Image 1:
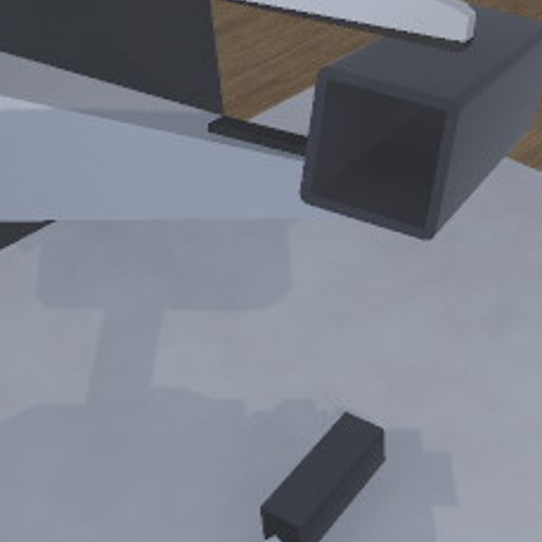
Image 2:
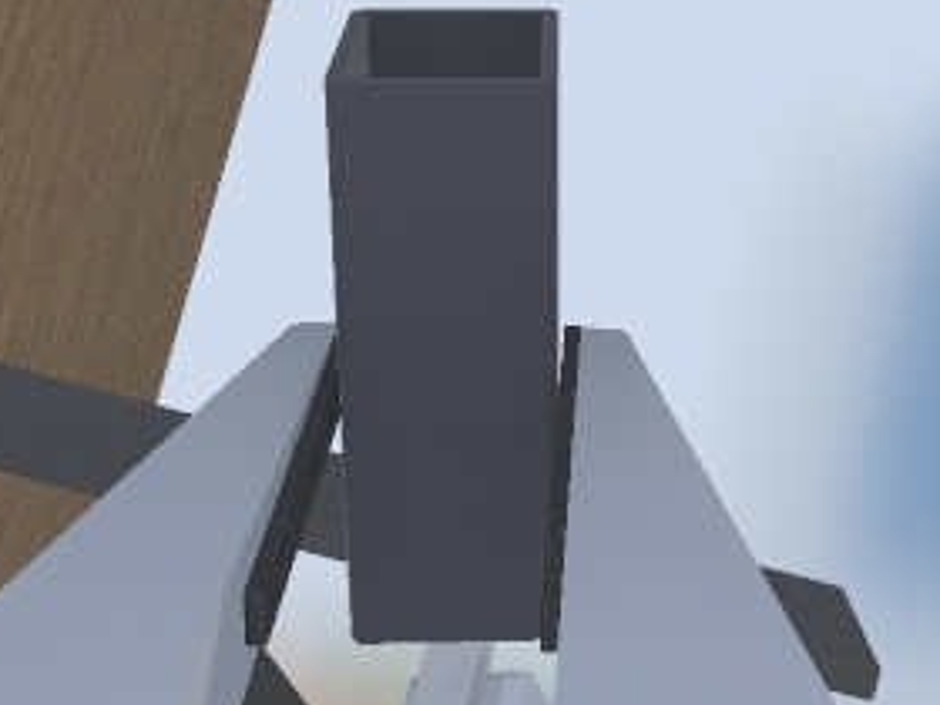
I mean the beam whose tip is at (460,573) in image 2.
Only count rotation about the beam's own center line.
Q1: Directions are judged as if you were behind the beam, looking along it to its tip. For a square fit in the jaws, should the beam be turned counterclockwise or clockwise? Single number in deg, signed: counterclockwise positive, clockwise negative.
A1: -2.4
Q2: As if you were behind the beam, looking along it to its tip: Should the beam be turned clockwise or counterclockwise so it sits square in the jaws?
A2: Clockwise
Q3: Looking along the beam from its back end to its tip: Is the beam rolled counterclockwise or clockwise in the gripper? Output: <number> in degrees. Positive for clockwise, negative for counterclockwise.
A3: -2.4
